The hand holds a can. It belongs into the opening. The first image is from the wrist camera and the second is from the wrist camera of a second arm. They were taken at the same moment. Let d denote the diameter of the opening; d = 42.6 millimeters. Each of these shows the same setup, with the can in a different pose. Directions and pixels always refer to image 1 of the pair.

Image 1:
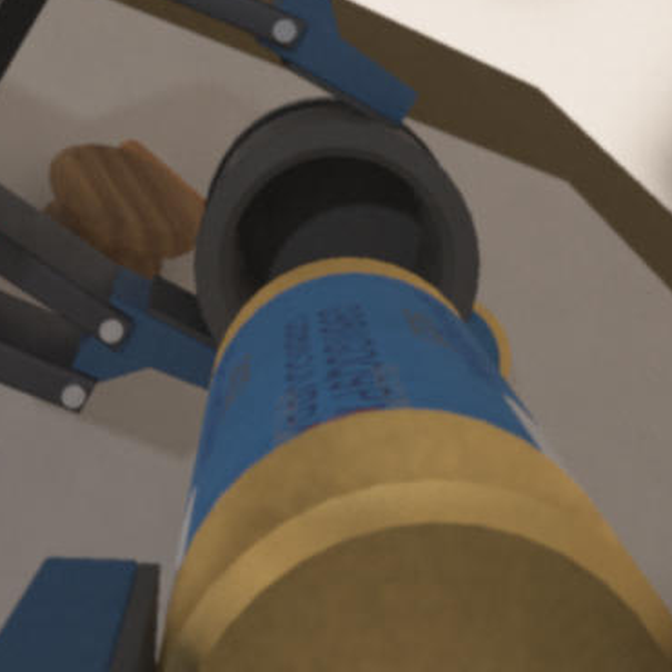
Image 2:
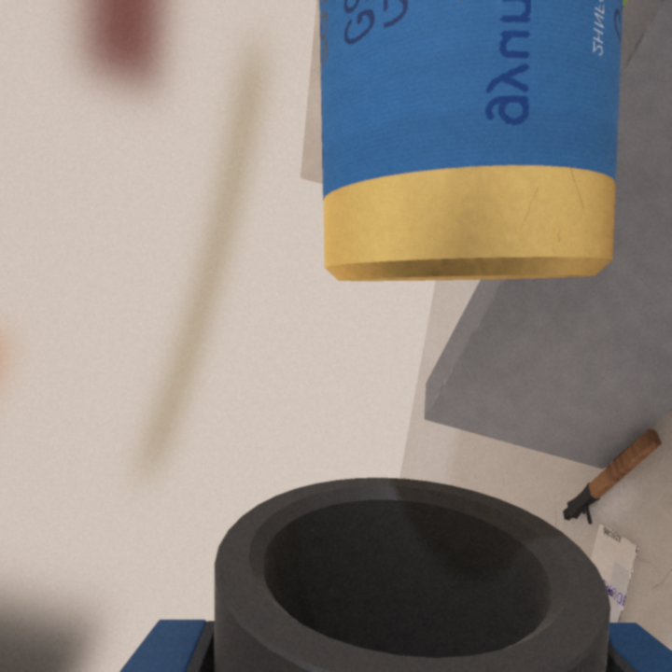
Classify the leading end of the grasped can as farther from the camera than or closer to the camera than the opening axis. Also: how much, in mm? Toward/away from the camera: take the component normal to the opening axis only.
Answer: 8.5 mm farther

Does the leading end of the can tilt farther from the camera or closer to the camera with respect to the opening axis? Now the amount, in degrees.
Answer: 1.8 degrees farther

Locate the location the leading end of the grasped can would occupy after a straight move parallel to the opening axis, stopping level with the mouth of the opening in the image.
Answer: (334, 310)

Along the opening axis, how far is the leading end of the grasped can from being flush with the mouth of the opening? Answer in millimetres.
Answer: 41.1 mm

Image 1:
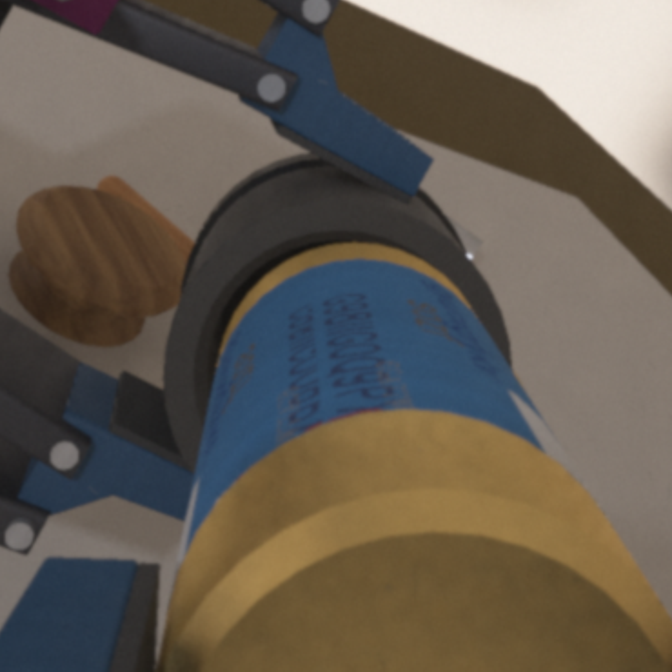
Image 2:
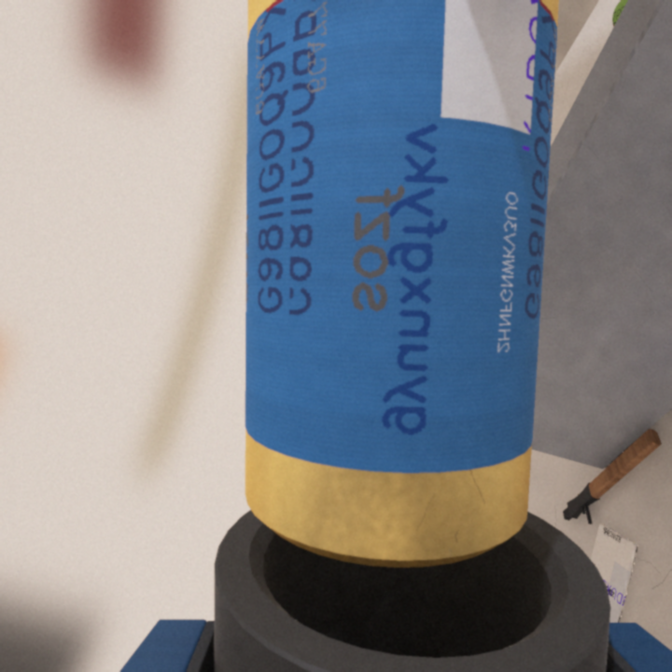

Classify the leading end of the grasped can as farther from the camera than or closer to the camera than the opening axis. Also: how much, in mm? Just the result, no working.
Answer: 2.3 mm closer

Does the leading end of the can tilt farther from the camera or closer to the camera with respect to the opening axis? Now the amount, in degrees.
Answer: 0.0 degrees

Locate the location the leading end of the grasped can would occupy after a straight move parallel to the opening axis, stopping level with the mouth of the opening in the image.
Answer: (350, 358)

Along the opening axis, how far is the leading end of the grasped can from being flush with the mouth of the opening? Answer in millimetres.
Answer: 7.2 mm

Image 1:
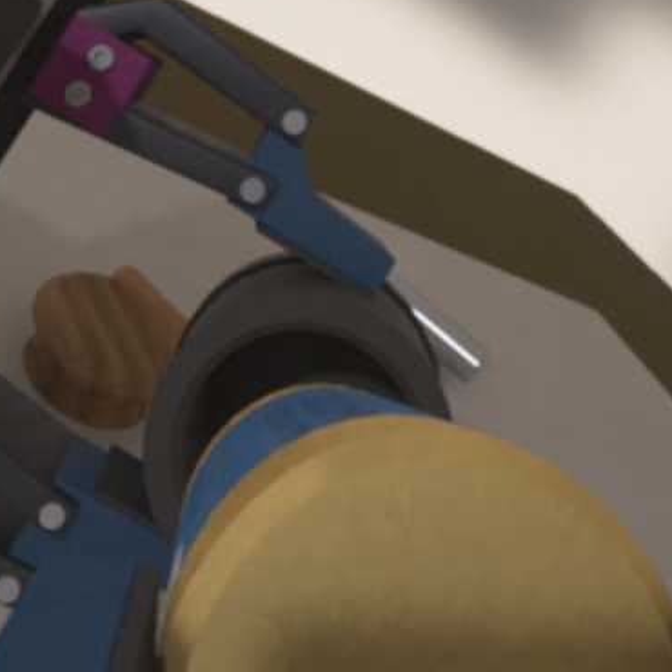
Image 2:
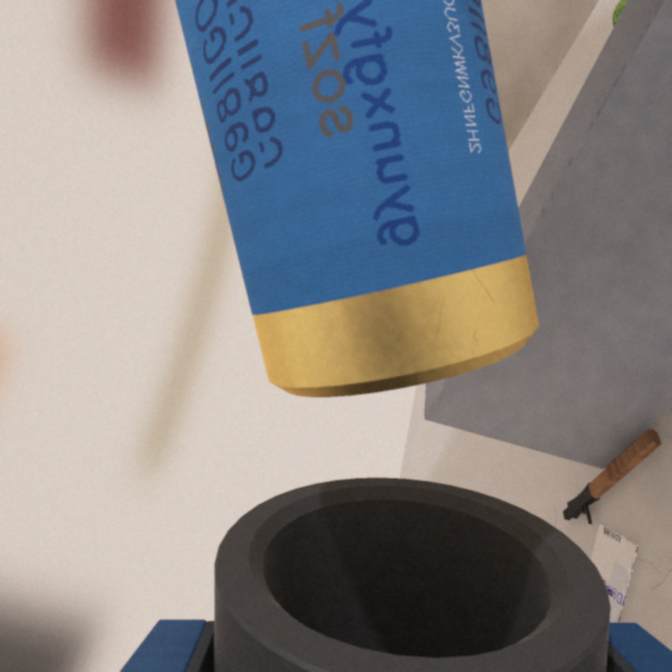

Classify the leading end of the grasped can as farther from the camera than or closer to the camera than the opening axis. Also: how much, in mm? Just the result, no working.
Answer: 1.4 mm farther

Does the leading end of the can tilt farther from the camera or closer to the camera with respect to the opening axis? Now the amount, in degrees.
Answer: 12.8 degrees farther

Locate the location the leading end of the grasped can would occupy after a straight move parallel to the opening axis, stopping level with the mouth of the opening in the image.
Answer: (320, 463)

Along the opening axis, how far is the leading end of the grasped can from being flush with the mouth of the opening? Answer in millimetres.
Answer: 28.4 mm

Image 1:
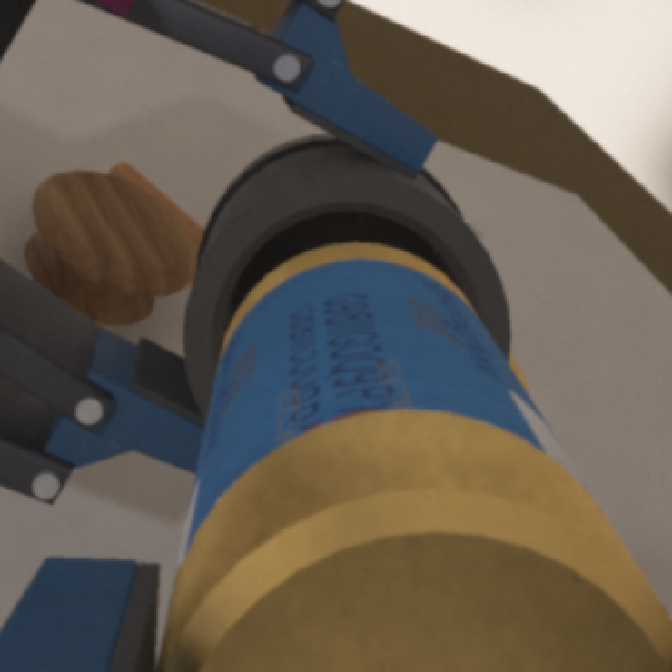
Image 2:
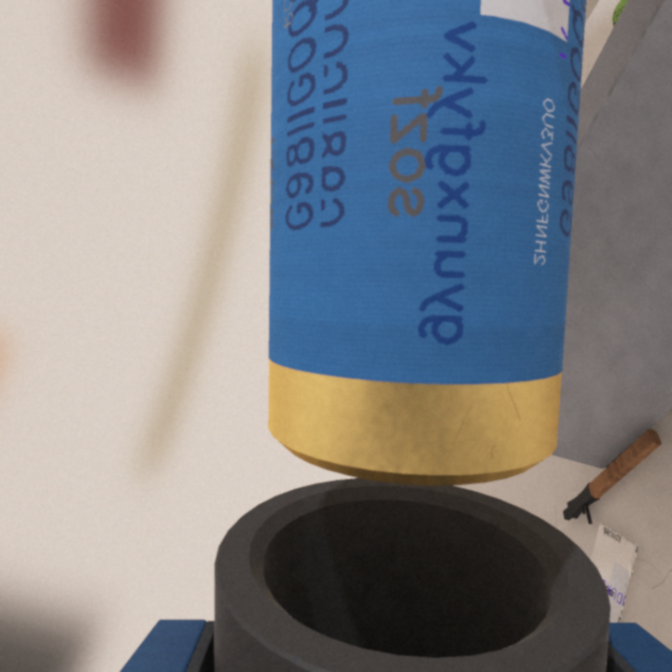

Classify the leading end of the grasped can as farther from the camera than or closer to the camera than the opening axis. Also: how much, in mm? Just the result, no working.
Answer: 0.0 mm

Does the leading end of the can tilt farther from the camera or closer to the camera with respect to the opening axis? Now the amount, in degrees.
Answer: 0.0 degrees

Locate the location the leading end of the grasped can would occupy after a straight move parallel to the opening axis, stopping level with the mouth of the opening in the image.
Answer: (347, 338)

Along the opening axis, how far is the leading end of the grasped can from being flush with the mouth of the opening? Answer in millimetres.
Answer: 17.2 mm

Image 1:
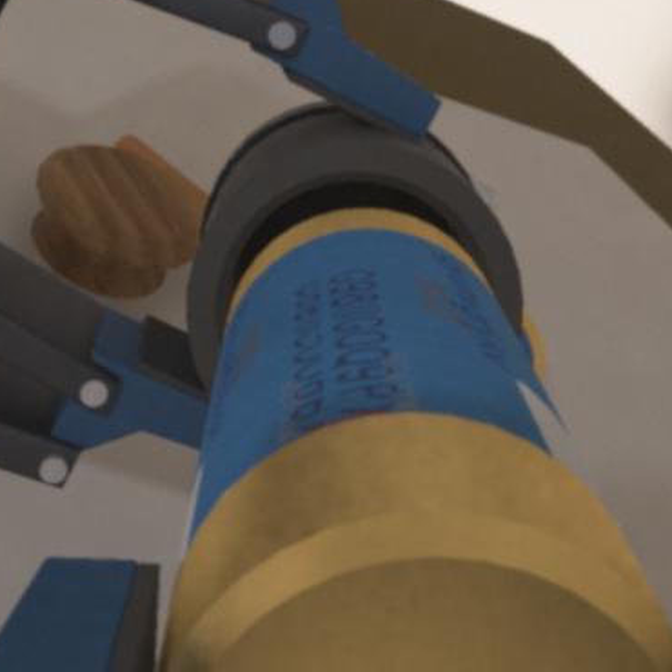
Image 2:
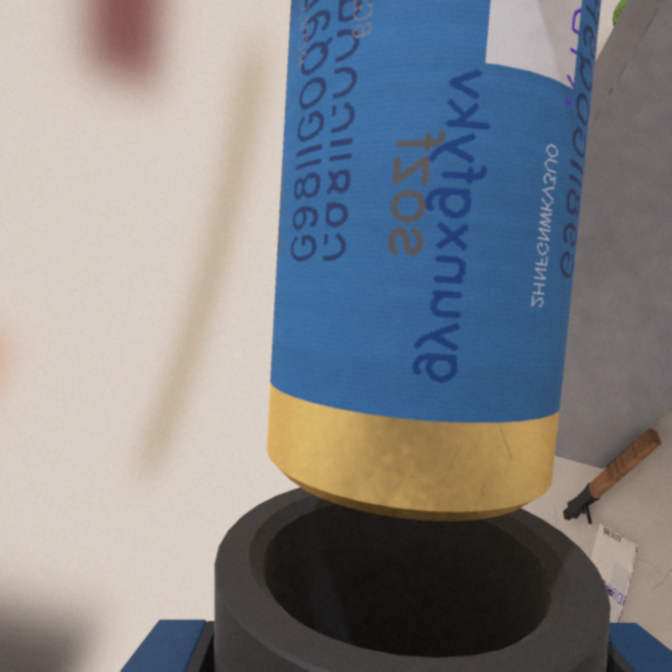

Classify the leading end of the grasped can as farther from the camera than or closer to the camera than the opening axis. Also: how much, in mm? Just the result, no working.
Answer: 0.1 mm closer

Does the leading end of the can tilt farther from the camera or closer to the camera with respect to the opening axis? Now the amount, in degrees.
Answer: 2.4 degrees closer

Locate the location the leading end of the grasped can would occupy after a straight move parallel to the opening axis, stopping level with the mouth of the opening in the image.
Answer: (357, 309)

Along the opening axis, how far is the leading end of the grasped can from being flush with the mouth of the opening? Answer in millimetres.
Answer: 12.7 mm

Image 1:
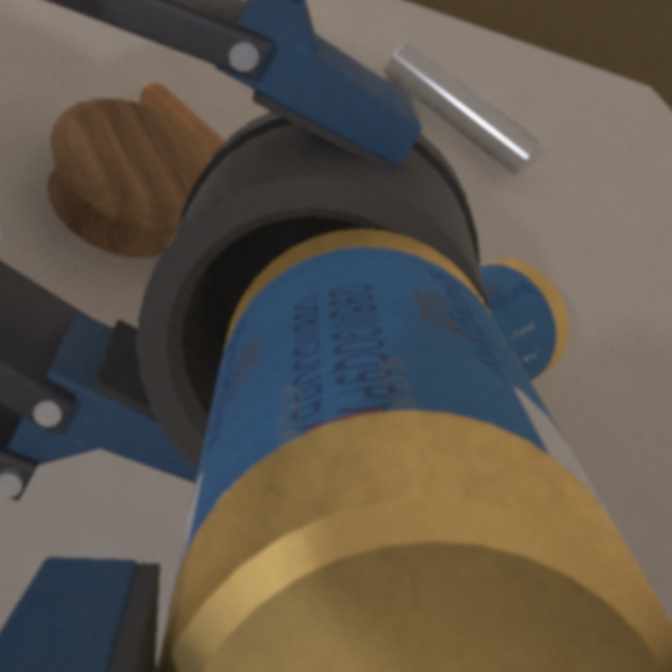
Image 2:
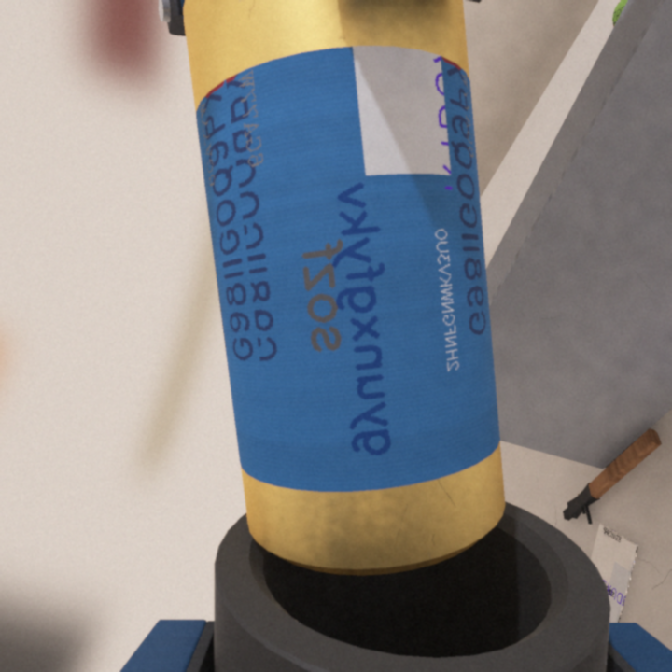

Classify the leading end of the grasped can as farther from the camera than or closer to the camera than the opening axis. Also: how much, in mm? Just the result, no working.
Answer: 0.7 mm closer

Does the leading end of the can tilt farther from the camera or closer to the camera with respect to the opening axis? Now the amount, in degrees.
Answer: 6.5 degrees farther

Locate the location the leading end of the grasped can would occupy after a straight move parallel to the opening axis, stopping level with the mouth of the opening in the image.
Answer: (360, 352)

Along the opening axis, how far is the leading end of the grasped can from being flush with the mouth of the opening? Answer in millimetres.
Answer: 2.6 mm
